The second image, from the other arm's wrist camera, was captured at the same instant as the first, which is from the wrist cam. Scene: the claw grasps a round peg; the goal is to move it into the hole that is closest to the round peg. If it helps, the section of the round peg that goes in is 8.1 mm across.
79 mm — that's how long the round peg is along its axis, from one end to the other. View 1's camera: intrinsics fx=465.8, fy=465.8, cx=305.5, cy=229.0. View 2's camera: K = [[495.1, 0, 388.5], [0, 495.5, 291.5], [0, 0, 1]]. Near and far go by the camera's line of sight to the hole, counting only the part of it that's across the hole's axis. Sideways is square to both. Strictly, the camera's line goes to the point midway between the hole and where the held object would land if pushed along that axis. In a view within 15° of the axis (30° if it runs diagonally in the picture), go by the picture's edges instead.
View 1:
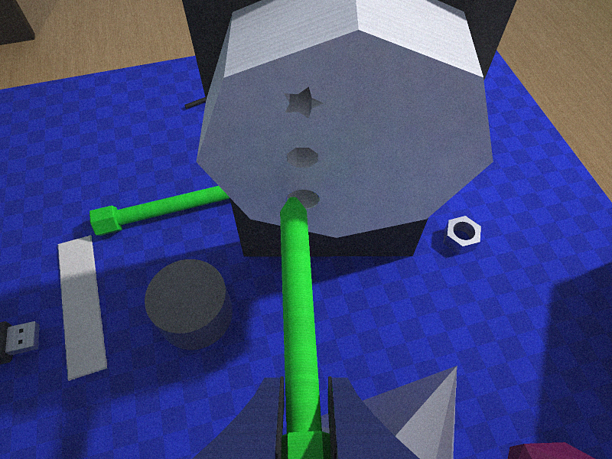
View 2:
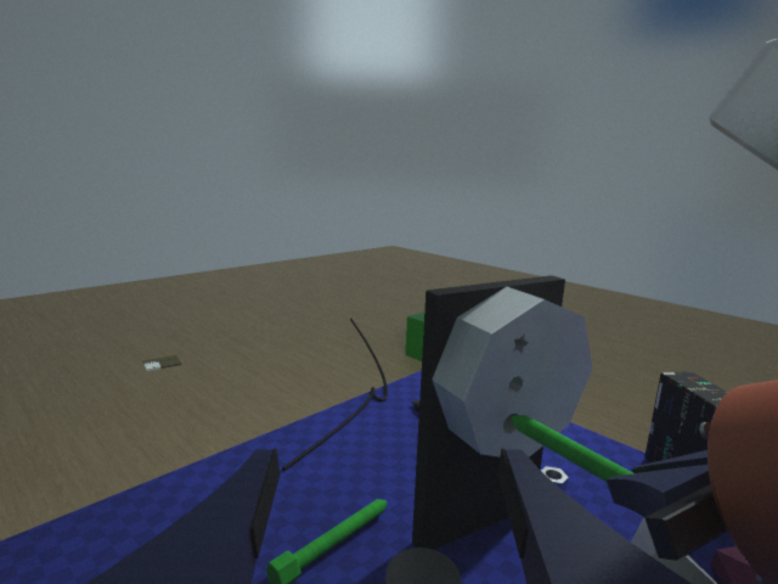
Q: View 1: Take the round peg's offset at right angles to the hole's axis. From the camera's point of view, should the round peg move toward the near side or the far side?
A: Toward the far side.

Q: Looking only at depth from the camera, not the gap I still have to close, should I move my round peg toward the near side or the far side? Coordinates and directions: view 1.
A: Toward the far side.

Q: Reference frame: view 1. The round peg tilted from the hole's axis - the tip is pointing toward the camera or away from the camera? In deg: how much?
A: 2 degrees away

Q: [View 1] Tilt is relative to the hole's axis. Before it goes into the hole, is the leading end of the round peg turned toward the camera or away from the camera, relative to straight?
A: away

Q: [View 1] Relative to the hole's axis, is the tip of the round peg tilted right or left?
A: left
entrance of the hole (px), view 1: [302, 199]
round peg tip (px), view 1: [292, 199]
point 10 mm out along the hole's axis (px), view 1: [302, 226]
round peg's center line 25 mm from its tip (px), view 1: [296, 271]
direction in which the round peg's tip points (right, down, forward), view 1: [-0.05, -0.83, 0.55]
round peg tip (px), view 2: [513, 418]
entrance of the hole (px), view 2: [511, 423]
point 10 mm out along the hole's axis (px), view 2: [526, 433]
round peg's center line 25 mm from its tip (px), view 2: [556, 442]
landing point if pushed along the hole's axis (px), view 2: [507, 414]
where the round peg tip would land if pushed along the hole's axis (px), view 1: [293, 189]
